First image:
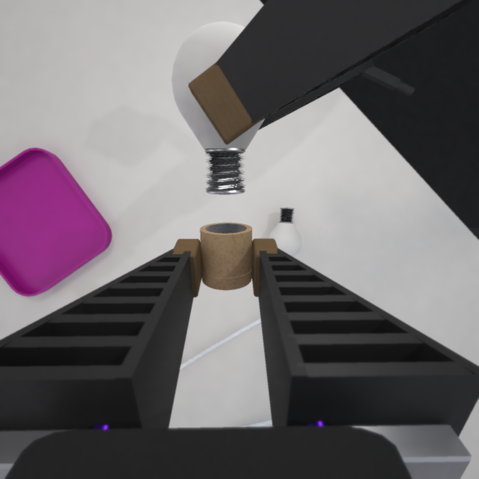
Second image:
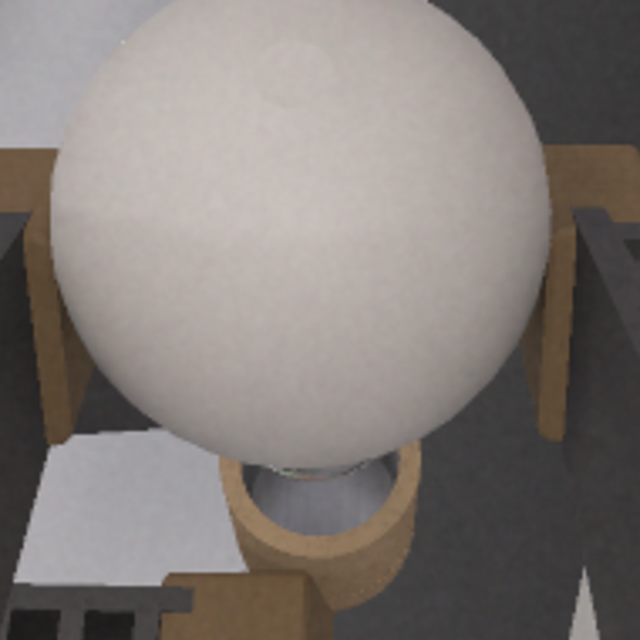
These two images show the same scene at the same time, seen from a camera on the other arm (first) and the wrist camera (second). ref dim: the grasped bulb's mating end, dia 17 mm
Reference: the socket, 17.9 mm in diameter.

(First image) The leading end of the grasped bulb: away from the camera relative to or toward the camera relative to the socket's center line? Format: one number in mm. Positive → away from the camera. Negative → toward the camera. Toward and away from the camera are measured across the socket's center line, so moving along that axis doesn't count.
0.0
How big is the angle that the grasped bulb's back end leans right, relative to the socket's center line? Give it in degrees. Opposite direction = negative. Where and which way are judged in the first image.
0
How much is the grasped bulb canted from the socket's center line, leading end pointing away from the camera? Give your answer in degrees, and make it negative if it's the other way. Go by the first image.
0
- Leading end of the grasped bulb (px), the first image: (225, 192)
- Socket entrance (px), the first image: (226, 228)
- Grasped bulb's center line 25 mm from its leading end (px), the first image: (224, 127)
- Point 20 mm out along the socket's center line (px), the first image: (225, 180)
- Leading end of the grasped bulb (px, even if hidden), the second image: (316, 405)
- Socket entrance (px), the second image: (320, 456)
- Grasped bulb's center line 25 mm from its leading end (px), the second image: (308, 297)
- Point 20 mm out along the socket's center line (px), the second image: (315, 387)
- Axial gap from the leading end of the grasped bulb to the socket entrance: 15.2 mm
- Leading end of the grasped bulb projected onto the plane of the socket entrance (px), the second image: (320, 456)
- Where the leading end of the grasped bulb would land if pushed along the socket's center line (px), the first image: (226, 228)
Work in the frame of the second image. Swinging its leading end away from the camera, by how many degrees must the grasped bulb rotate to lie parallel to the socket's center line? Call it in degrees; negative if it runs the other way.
0
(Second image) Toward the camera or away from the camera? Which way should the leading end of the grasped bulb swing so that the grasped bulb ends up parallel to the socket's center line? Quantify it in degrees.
0 degrees
